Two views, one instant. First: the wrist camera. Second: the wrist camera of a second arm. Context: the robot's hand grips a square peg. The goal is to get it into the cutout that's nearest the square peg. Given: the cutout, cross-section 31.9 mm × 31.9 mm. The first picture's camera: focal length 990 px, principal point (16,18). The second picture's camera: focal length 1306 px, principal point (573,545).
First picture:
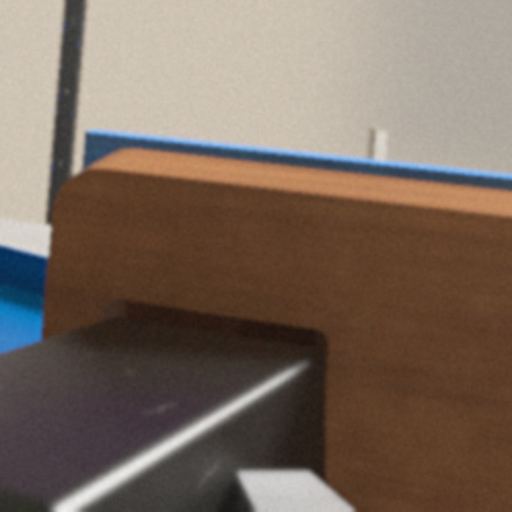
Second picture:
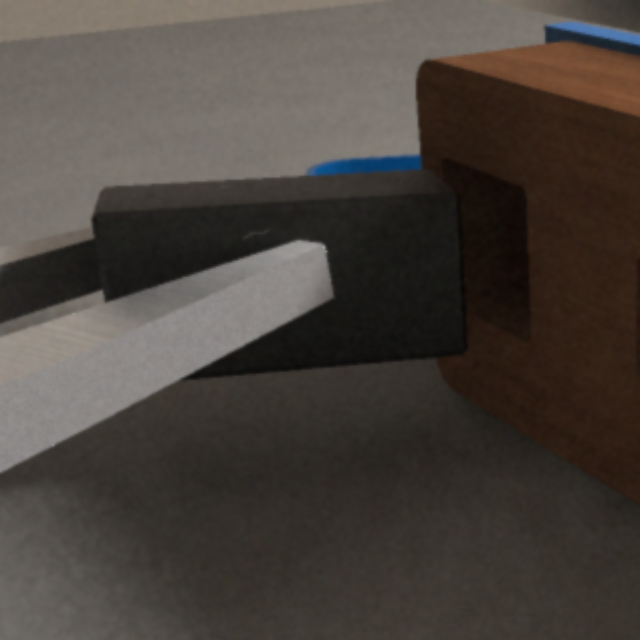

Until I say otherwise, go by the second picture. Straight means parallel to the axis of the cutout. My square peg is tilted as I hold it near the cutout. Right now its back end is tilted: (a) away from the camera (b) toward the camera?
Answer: a
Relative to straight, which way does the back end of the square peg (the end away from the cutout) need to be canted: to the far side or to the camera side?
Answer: Camera side
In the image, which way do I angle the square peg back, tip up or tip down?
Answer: Tip up
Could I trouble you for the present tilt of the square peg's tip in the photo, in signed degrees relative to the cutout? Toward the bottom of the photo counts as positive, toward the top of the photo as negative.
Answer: +8°
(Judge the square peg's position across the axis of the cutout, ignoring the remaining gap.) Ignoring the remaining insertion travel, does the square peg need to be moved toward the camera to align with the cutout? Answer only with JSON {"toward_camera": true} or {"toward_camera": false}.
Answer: {"toward_camera": false}
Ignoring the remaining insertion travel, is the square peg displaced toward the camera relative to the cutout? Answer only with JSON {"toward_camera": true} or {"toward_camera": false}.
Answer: {"toward_camera": true}
